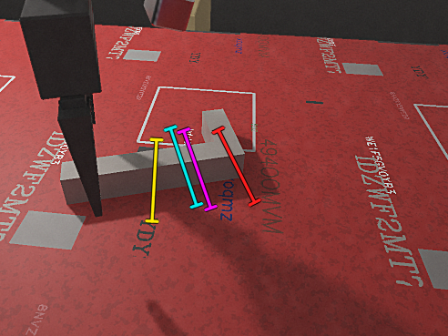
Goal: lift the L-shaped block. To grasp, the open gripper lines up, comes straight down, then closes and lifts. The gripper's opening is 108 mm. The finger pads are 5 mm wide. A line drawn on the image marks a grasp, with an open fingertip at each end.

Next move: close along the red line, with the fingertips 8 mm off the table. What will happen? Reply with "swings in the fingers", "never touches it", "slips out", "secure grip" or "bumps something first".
bumps something first
